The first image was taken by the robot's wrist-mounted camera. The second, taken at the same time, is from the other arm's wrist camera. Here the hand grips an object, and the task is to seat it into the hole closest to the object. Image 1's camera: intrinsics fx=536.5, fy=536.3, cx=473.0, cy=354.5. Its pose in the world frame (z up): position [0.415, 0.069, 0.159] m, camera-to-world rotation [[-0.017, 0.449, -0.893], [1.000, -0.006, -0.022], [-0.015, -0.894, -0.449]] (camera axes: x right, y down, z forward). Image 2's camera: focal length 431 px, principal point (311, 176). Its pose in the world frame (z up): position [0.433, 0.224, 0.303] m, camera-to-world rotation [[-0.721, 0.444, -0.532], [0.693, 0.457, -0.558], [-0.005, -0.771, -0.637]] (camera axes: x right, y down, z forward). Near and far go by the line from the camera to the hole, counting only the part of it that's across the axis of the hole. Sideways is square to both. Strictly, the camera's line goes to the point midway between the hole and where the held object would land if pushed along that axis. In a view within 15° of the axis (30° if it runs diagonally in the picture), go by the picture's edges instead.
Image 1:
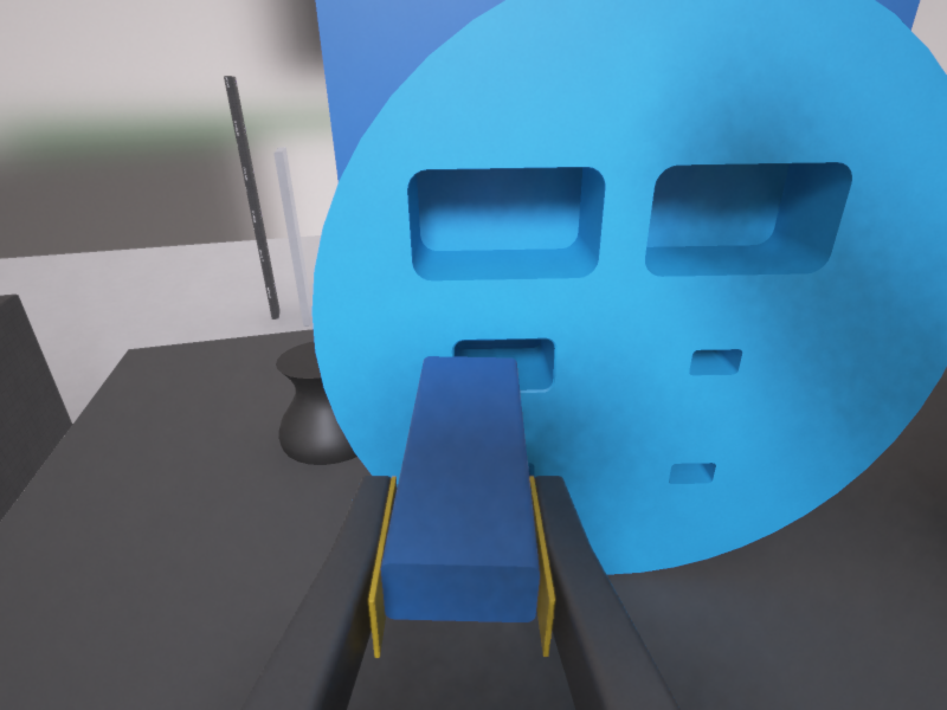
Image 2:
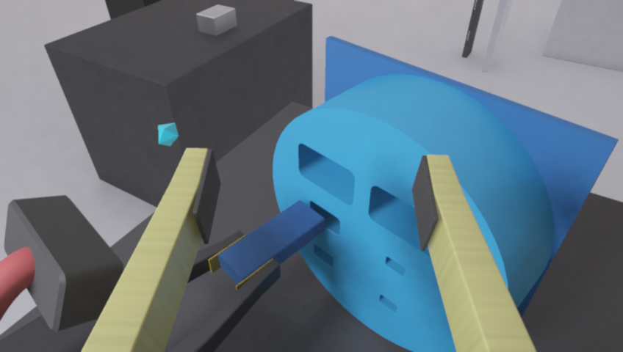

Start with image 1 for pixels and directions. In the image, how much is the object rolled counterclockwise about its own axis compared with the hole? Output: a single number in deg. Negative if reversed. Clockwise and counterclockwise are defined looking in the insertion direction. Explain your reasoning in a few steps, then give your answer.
Across its tip, its midline runs from (423, 378) to (516, 379)
Matched to the hole, that would run from (423, 379) to (516, 378)
So it's rolled about 2° clockwise
=> -2

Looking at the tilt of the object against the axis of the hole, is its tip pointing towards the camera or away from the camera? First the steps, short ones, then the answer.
If it were straight, the object would be seen about 29° from end-on
It's seen about 31° from end-on
Its tail end leans 31 - 29 = 2° away from the camera, so its tip points towards the camera
=> Towards

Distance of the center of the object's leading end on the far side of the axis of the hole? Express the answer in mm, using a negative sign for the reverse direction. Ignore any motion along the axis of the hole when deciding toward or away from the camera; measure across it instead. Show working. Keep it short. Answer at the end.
Image 1: tip at (469, 379), hole at (504, 366)
Image 2: tip at (311, 215), hole at (324, 218)
Let g be the gap along the axis, d the offset away from image 1's camera, and s the offset to the right in image 1
s ≈ -10.1 mm
In image 1 it looks 2.2 mm out along the axis: 0.47 g + 0.88 d + 0.06 s = 2.2
In image 2 it looks 6.0 mm out along the axis: 0.85 g + 0.41 d - 0.32 s = 6.0
Solving: g = 2.3 mm, d = 2.0 mm
=> 2.0

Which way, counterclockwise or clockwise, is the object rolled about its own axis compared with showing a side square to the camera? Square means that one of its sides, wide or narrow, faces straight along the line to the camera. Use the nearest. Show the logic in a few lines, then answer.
Across its tip, its midline runs from (423, 378) to (516, 379)
Square to the camera, that would run from (423, 376) to (516, 381)
So it's rolled about 2° counterclockwise
=> Counterclockwise

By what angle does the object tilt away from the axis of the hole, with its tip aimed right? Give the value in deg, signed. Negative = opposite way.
2

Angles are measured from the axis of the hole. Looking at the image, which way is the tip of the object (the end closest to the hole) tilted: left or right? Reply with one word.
right
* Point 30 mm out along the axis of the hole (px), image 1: (512, 425)
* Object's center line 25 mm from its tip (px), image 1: (467, 431)
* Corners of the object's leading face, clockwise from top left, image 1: (423, 356), (517, 358), (514, 400), (424, 398)
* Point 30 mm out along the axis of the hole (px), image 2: (293, 241)
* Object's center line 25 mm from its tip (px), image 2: (285, 234)
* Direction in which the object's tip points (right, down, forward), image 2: [0.72, -0.47, 0.51]
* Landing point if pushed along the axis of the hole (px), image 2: (313, 213)
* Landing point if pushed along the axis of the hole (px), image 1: (469, 375)
